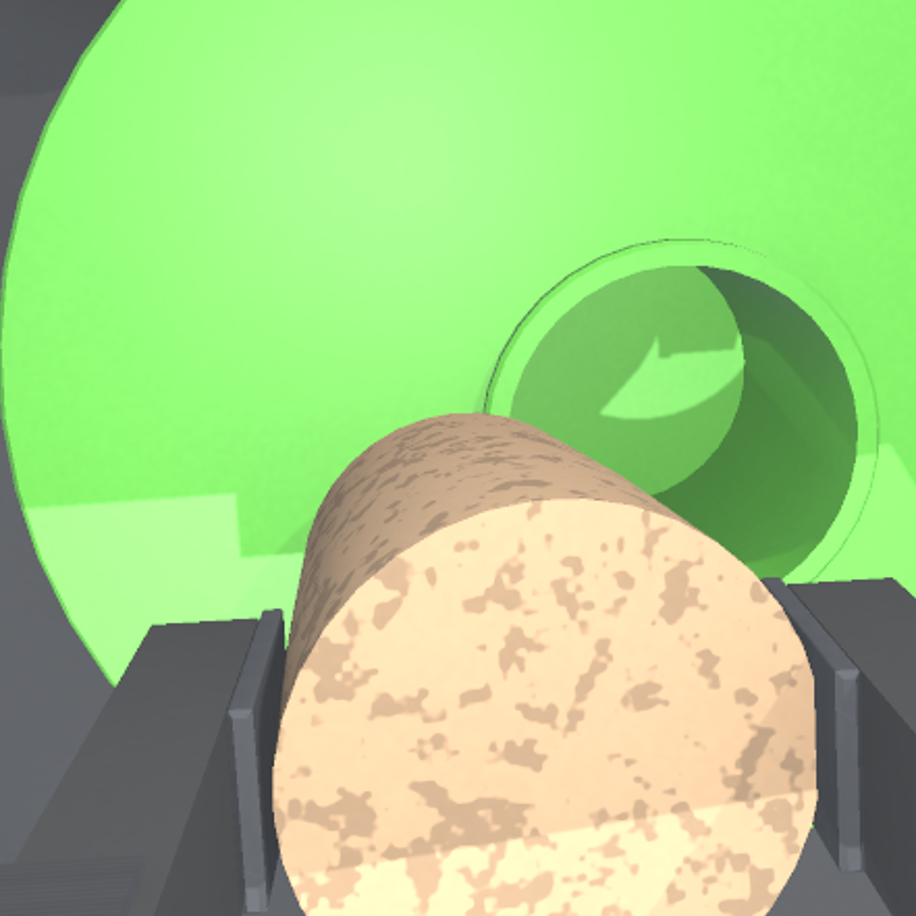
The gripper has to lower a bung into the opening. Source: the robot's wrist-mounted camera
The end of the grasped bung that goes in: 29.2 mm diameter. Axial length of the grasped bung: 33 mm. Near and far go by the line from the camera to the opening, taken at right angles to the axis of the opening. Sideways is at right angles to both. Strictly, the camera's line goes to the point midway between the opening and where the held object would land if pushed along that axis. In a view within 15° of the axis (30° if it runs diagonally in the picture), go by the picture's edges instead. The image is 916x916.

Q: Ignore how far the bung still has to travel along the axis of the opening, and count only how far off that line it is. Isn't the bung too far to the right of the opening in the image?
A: No
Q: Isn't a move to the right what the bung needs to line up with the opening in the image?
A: Yes
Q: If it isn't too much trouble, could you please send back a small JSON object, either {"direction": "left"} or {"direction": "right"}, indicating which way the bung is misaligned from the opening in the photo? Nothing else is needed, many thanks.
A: {"direction": "left"}
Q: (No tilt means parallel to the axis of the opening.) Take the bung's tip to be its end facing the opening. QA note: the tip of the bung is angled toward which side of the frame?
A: Left
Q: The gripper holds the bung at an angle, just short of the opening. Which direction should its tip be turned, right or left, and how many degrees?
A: Right, 5 degrees
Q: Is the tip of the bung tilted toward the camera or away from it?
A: toward
